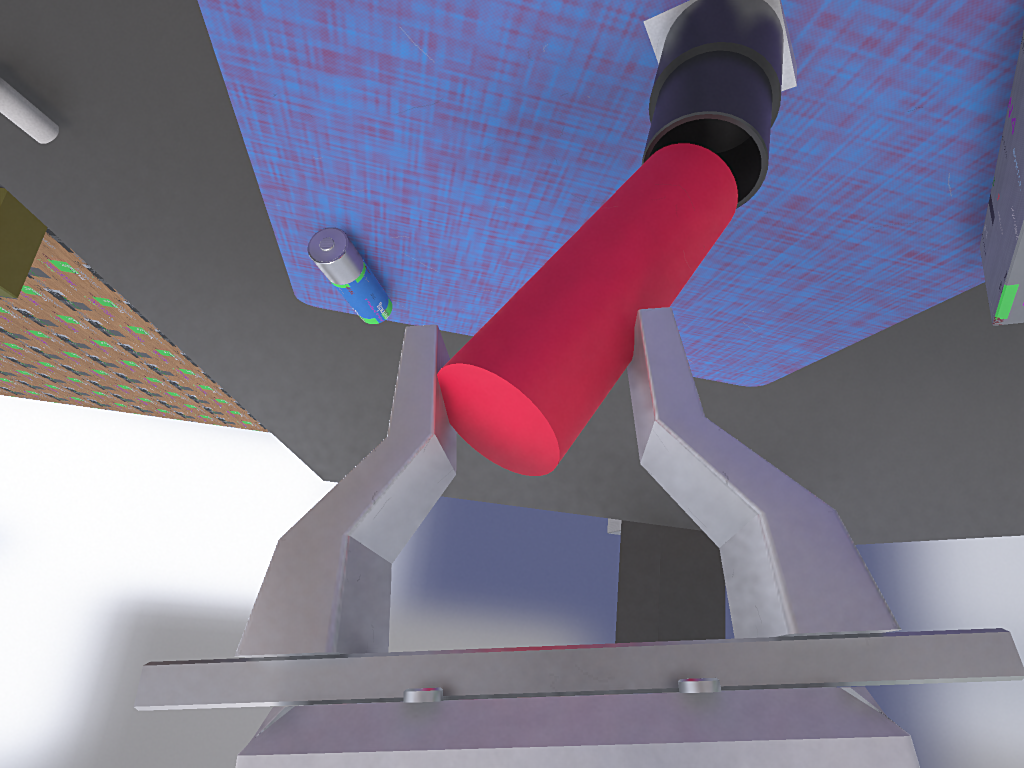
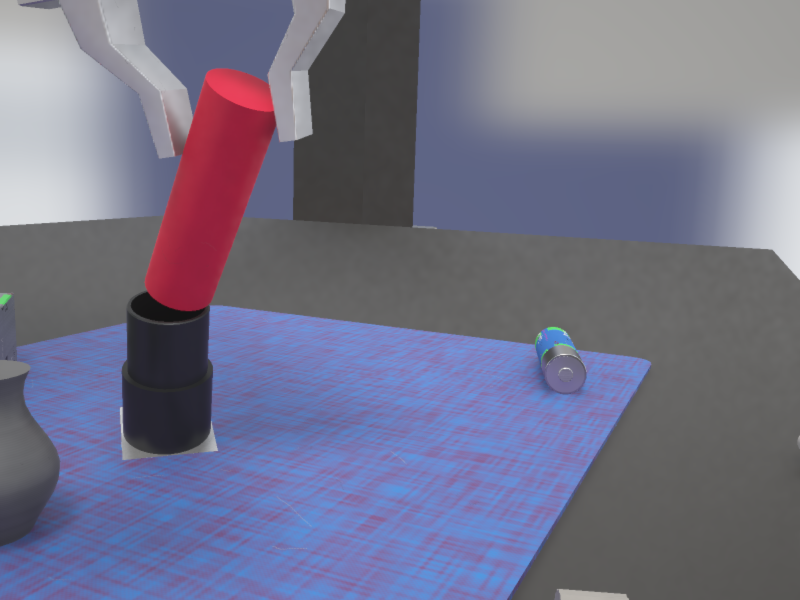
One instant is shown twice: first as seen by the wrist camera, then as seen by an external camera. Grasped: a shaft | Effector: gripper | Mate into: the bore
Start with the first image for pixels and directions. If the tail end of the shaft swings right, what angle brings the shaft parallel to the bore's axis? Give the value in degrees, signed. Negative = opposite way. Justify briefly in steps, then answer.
Tip at x=685, y=194
50 mm back along its center line: x=586, y=312
If it were straight, that would be at x=656, y=356
The difference has a component of 75.0 px left
At about 5.19 px/mm, that's 75.0 / 5.19 = 14.5 mm
Its tail end leans asin(14.5 / 50) = 17° that way, so its tip points right
=> 17

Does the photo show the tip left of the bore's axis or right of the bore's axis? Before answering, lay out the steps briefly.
Tip at x=685, y=194, bore at x=702, y=169
Gap along the axis ≈ 6.2 mm
Pushed straight in, it lands at x=688, y=178
Its miss has a component of 12.6 px left
Scale that way ≈ 4.24 px/mm
Offset = 12.6 / 4.24 = 3.0 mm
=> left

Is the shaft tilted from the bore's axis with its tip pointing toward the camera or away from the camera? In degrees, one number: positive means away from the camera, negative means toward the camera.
9

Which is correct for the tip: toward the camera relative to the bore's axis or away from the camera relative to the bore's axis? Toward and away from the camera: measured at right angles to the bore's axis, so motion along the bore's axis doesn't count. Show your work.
The first image: tip at x=685, y=194, bore at x=702, y=169
The second image: tip at x=179, y=287, bore at x=168, y=304
Let g be the gap along the axis, d the offset away from the first image's camera, and s the offset to the right in the first image
s ≈ -3.0 mm
In the first image it looks 5.8 mm out along the axis: 0.58 g + 0.82 d + 0.01 s = 5.8
In the second image it looks 6.3 mm out along the axis: 0.89 g + 0.43 d + 0.15 s = 6.3
Solving: g = 6.3 mm, d = 2.7 mm
=> away
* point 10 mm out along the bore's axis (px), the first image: x=698, y=196
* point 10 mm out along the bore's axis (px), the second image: x=168, y=280
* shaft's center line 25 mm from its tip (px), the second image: x=197, y=234
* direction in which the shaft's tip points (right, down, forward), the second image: [-0.40, 0.74, 0.54]
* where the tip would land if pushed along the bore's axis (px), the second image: x=179, y=302

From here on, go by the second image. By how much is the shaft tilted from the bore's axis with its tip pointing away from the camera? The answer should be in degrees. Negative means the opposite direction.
14

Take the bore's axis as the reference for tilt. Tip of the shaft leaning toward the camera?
No
